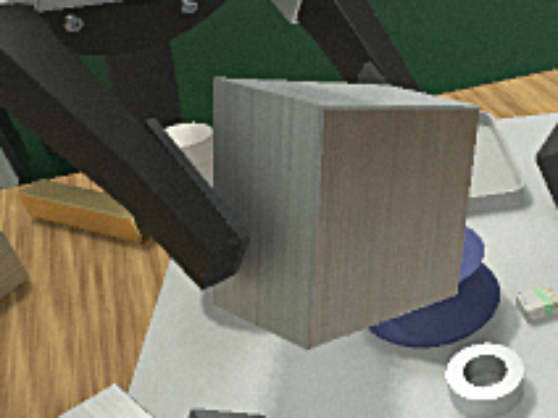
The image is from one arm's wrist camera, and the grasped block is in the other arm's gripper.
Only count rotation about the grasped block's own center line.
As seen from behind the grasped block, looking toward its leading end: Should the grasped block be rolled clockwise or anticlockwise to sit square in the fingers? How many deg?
clockwise, 15.0°

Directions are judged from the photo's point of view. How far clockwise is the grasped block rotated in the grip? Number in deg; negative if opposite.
+15.0

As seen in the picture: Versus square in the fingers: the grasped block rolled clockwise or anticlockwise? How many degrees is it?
clockwise, 15.0°
